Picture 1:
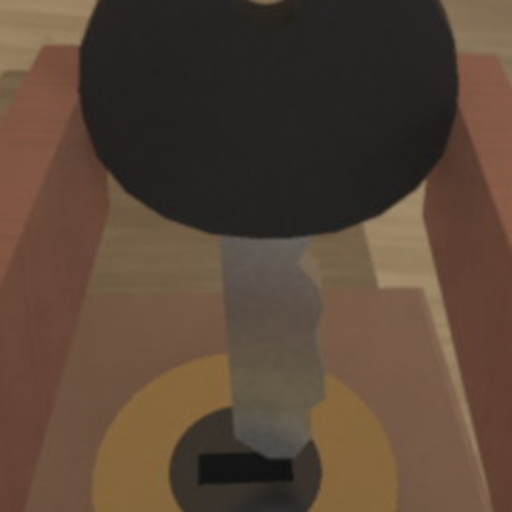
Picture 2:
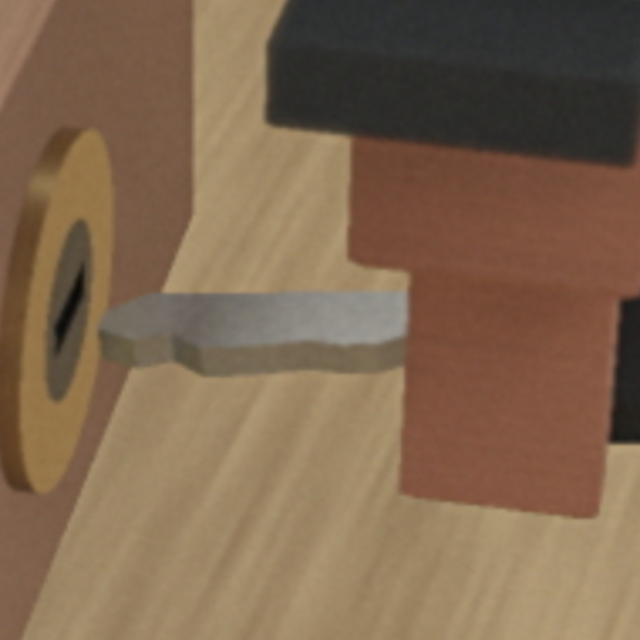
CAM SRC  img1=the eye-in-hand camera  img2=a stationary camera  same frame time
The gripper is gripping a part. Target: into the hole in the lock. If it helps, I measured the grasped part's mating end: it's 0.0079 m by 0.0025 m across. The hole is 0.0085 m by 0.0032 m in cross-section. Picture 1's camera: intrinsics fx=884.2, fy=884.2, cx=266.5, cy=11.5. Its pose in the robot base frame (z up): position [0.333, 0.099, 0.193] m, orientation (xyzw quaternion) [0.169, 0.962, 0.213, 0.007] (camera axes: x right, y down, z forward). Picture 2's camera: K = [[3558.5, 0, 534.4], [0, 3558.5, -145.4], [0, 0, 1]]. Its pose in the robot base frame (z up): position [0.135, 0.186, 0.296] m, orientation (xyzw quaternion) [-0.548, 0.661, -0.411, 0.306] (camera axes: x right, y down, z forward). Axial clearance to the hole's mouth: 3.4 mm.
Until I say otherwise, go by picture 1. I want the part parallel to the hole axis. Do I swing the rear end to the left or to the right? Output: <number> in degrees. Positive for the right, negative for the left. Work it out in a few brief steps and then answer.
Leading end at (281, 444)
30 mm back along its center line: (272, 189)
If it were straight, that would be at (291, 159)
The difference has a component of 18.9 px to the left
At about 13.7 px/mm, that's 18.9 / 13.7 = 1.4 mm
Its rear end leans asin(1.4 / 30) = 3° that way, so its leading end points to the right
So: 3
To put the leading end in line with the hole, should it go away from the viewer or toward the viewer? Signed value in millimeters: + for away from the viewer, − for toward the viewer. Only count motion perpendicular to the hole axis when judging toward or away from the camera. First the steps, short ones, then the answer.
Picture 1: leading end at (281, 444), hole at (245, 467)
Picture 2: leading end at (102, 335), hole at (68, 310)
Let g be the gap along the axis, d the offset away from picture 1's camera, and s the offset to the right in picture 1
s ≈ 3.1 mm
In picture 1 it looks 1.9 mm out along the axis: 0.62 g + 0.78 d - 0.02 s = 1.9
In picture 2 it looks 2.7 mm out along the axis: 0.98 g + 0.11 d - 0.18 s = 2.7
Solving: g = 3.3 mm, d = -0.1 mm
So: 0.1
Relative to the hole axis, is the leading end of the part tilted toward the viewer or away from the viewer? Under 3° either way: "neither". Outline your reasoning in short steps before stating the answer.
If it were straight, the part would be seen about 40° from end-on
It's seen about 33° from end-on
Its rear end leans 40 - 33 = 7° toward the viewer, so its leading end points away from the viewer
So: Away
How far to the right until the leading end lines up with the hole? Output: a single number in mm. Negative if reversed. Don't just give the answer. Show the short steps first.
Leading end at (281, 444), hole at (245, 467)
Gap along the axis ≈ 3.4 mm
Pushed straight in, it lands at (280, 470)
Its miss has a component of 34.7 px to the right
Scale that way ≈ 11.06 px/mm
Offset = 34.7 / 11.06 = 3.1 mm
So: -3.1
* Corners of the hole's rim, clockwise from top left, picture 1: (198, 454), (291, 450), (294, 481), (198, 485)
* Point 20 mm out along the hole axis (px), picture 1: (247, 295)
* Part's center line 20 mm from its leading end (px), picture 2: (368, 333)
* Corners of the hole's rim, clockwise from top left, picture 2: (82, 260), (83, 295), (54, 361), (53, 326)
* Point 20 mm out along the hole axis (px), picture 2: (330, 342)
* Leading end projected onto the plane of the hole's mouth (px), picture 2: (58, 330)
